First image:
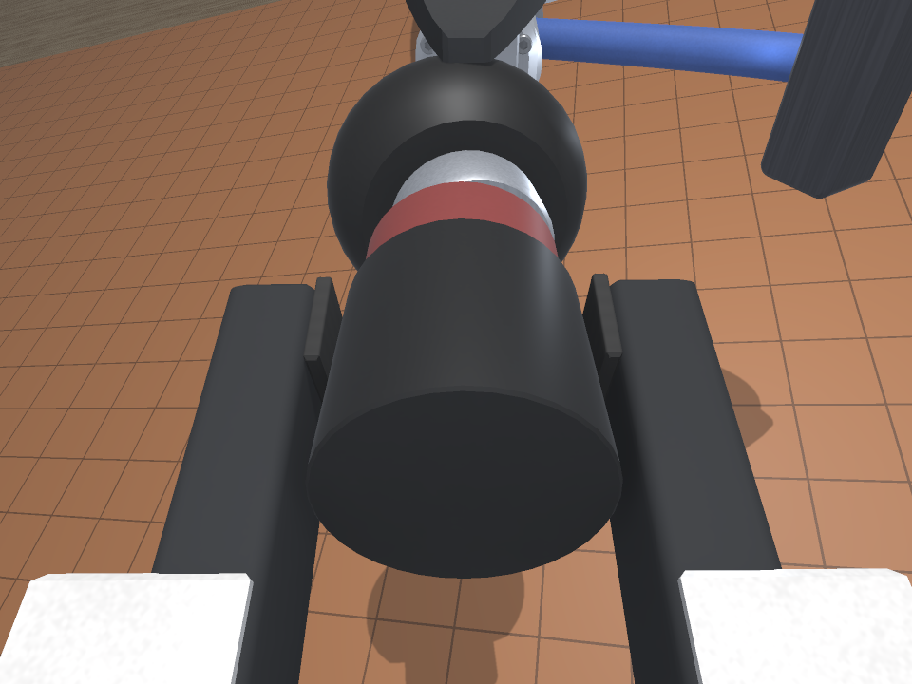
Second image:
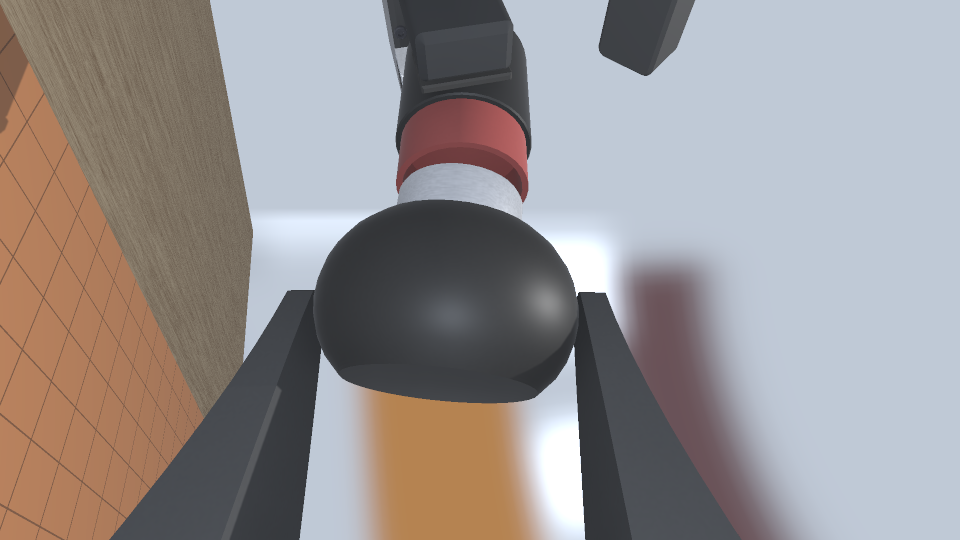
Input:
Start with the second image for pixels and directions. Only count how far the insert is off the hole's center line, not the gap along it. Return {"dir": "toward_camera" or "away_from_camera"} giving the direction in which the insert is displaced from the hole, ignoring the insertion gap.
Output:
{"dir": "toward_camera"}
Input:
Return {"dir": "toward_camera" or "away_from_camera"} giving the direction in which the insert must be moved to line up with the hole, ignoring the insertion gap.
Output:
{"dir": "away_from_camera"}
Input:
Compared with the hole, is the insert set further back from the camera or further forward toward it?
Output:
Further forward
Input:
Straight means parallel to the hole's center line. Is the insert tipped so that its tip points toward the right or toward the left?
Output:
Its tip points toward the right.
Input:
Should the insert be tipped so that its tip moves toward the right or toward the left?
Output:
Its tip should move toward the left.
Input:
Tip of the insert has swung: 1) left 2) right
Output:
2
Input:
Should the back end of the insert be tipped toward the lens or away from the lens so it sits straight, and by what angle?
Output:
Toward the lens, 6°
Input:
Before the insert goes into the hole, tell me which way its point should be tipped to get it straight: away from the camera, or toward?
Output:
Away
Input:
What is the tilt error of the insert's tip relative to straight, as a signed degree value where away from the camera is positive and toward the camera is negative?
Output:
-6°
